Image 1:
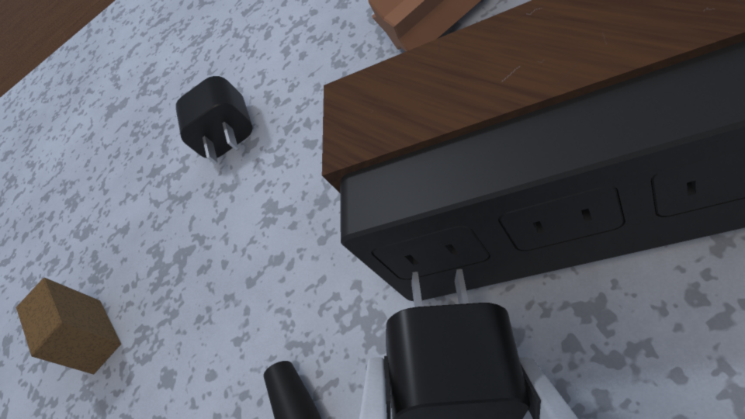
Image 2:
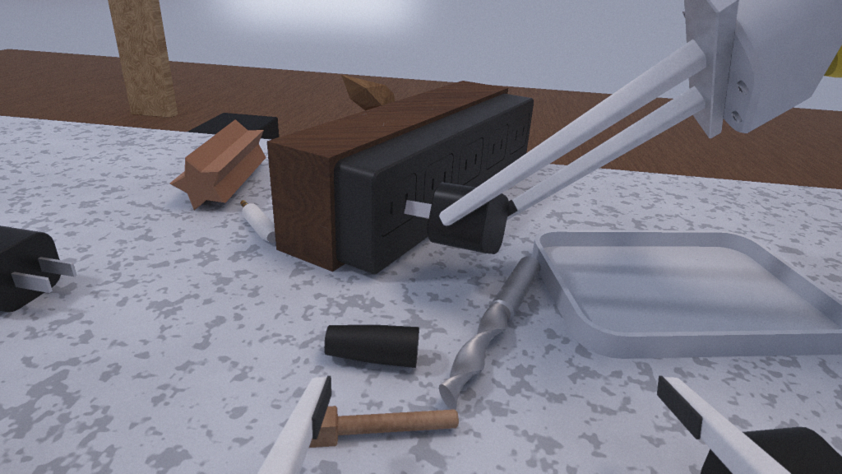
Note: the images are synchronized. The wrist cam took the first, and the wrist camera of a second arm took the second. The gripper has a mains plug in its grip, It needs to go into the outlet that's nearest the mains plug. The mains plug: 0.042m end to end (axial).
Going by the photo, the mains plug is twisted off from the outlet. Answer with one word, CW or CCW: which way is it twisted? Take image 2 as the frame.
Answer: CW
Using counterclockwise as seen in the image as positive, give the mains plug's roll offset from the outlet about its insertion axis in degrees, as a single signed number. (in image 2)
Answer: -27
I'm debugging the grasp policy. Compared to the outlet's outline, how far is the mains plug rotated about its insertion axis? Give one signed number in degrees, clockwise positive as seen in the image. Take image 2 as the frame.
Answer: 27°
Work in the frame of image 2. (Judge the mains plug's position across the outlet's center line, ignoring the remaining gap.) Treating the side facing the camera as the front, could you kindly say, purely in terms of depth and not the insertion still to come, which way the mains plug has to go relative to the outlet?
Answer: Toward the front
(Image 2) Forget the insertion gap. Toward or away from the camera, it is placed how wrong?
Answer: Too far away from the camera
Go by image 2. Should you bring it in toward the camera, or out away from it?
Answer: In toward the camera
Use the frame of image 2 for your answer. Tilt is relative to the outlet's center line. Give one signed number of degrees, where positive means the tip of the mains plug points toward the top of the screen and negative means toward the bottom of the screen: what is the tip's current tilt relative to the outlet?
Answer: -6
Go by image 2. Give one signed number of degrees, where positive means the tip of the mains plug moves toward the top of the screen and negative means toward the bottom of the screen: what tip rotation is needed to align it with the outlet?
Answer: 6
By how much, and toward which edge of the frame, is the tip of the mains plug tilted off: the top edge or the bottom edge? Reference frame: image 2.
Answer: 6° toward the bottom edge
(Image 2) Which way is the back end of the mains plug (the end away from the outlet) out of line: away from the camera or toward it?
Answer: Away from the camera
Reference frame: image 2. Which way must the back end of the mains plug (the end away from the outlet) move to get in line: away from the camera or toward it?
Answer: Toward it
